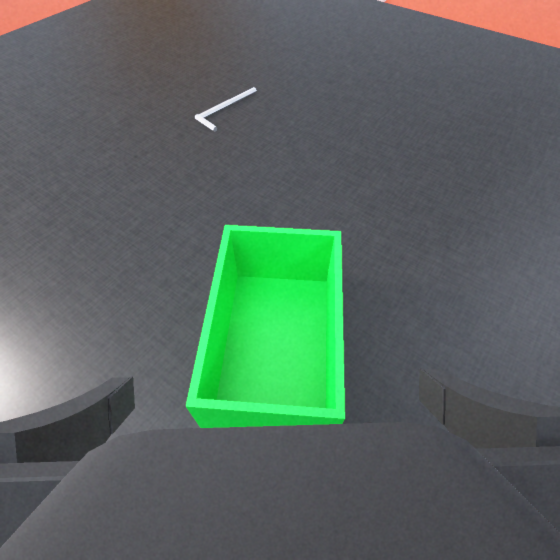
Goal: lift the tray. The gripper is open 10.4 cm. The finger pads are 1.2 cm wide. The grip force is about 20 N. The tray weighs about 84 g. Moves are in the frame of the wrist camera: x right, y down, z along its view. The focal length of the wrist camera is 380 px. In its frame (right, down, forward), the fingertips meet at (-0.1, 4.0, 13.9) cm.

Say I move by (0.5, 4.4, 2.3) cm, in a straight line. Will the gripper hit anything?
No

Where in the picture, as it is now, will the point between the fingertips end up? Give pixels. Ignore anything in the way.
(288, 474)
